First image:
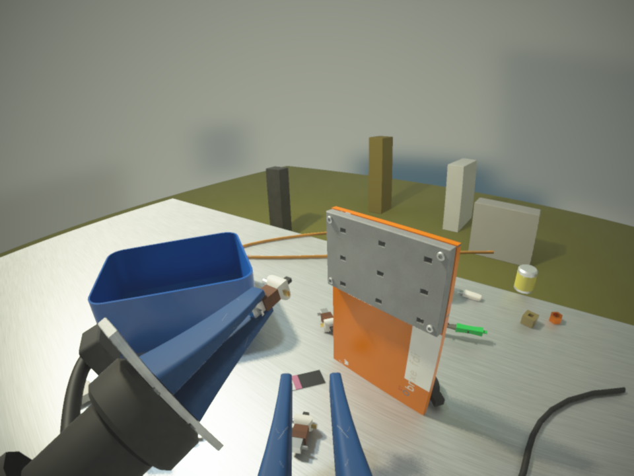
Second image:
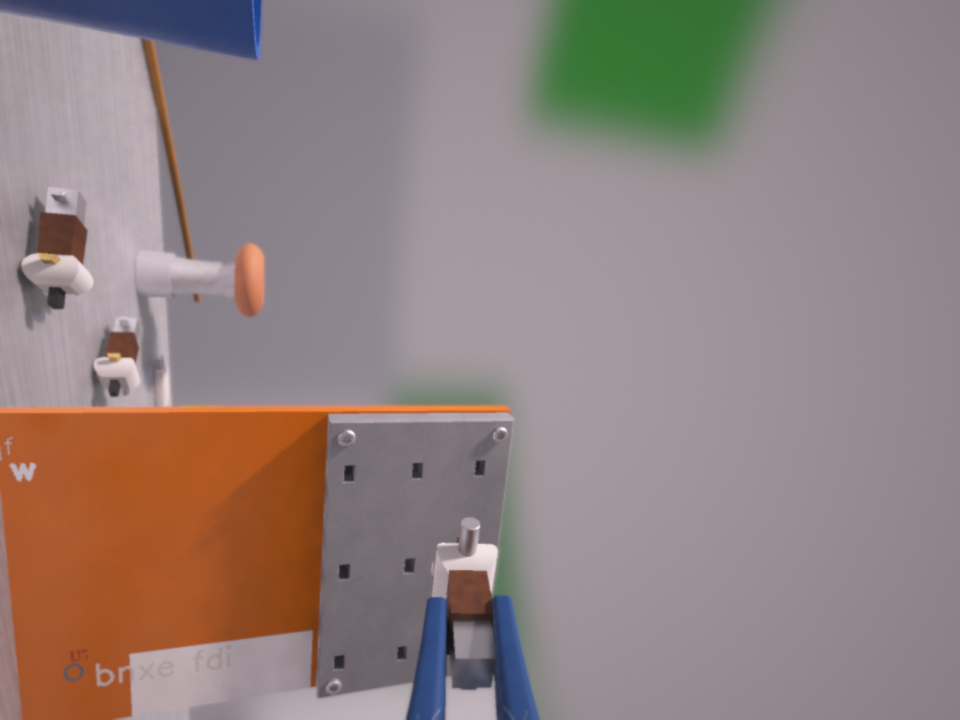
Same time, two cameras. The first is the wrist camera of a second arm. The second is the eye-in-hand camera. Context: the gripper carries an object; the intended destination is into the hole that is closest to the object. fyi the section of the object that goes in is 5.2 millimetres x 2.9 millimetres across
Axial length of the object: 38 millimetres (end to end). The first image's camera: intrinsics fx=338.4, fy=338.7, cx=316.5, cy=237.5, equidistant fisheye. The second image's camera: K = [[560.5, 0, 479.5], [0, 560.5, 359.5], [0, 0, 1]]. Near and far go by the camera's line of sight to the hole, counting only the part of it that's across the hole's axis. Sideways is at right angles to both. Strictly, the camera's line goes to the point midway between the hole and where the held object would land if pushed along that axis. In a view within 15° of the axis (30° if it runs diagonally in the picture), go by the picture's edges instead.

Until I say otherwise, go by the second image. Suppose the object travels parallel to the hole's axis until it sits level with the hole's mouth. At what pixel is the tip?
(420,464)
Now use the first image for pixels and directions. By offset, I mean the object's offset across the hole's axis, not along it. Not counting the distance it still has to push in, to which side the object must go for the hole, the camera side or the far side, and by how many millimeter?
To the camera side, 1.5 mm.
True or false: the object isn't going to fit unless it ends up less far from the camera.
True
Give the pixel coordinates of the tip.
(289,278)
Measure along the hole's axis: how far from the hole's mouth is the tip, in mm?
50.0 mm
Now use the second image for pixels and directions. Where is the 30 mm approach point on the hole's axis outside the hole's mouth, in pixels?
(439,514)
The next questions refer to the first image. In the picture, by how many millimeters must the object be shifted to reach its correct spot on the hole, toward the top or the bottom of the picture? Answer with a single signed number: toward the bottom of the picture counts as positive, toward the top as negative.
+2.0 mm
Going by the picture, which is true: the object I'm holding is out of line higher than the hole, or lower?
higher
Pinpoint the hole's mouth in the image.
(342,258)
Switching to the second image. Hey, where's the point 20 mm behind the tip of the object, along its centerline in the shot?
(467,602)
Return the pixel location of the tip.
(461,543)
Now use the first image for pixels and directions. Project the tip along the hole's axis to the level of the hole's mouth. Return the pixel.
(340,256)
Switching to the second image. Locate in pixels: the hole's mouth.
(417,471)
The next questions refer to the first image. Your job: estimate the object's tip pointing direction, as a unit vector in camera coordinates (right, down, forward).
[0.62, -0.49, 0.61]
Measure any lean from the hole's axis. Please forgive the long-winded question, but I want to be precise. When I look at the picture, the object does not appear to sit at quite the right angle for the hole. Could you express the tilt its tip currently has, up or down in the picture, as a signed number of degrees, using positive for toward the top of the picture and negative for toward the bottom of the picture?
+15°
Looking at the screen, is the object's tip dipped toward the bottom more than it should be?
No
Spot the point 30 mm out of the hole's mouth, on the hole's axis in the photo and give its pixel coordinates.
(313,271)
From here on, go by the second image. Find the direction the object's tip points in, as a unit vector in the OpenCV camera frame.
[-0.09, -0.37, 0.92]
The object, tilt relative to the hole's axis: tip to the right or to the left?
Right
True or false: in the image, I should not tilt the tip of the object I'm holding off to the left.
False
